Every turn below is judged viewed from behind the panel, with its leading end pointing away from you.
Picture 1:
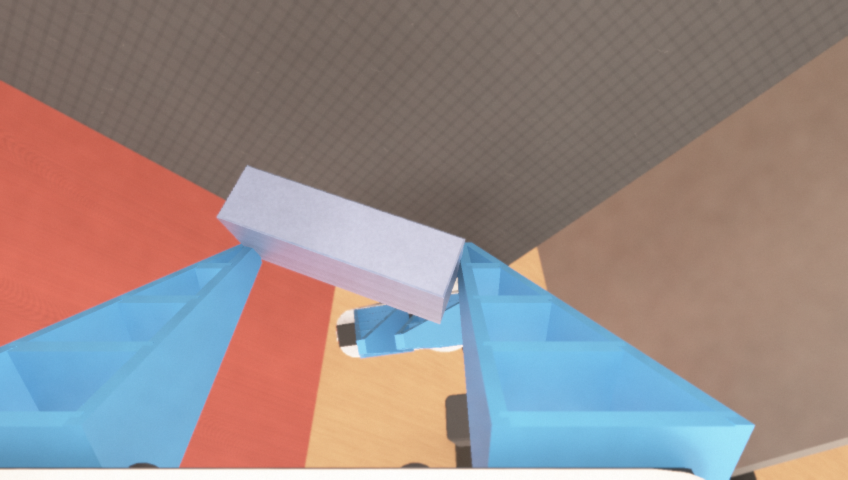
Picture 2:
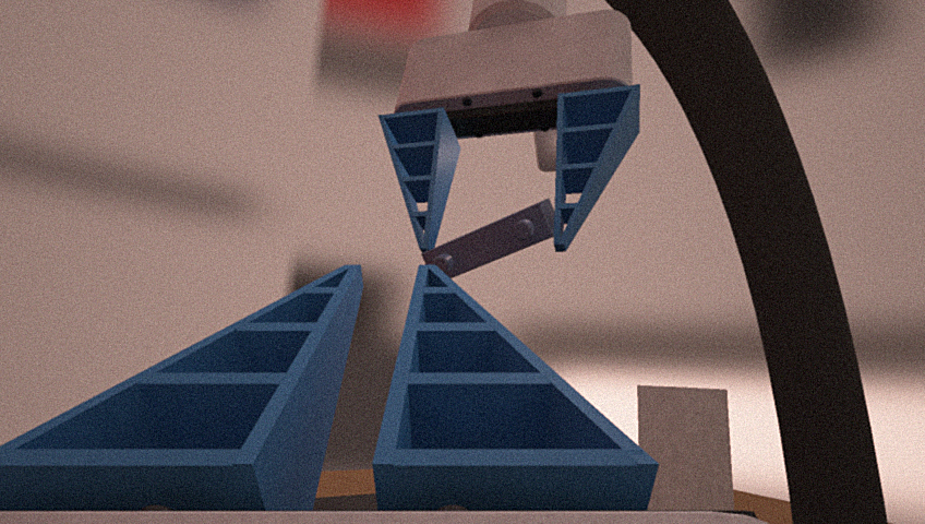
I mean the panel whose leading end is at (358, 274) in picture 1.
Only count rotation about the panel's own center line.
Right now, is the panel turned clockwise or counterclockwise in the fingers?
Clockwise
